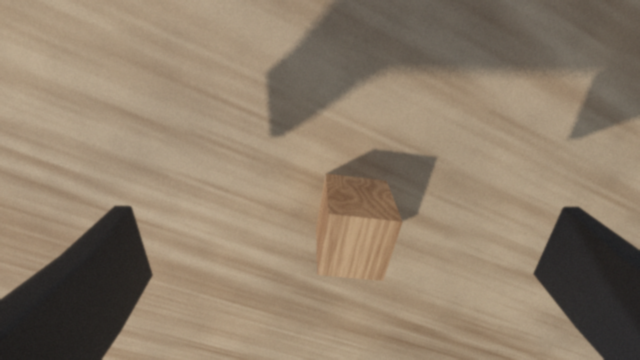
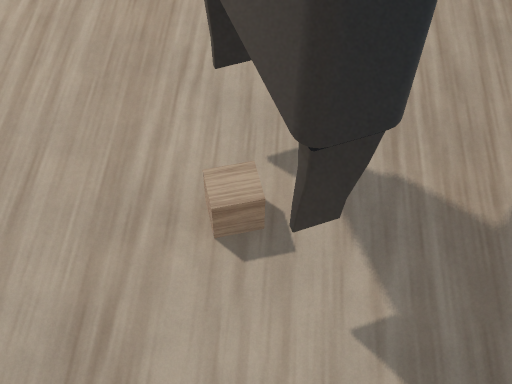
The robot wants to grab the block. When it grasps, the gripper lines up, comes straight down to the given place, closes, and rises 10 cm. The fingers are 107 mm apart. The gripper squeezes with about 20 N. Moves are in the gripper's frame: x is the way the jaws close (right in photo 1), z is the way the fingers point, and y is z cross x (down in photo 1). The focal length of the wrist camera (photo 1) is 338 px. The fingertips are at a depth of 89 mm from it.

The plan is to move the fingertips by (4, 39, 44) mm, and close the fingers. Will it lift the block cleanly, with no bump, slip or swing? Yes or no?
Yes

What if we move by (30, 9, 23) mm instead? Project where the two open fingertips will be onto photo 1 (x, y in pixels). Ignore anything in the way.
(271, 219) and (585, 219)

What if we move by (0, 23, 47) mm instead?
(205, 212) and (460, 212)

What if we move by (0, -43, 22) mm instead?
(140, 54) and (551, 60)

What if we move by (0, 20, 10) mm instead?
(172, 271) and (505, 269)
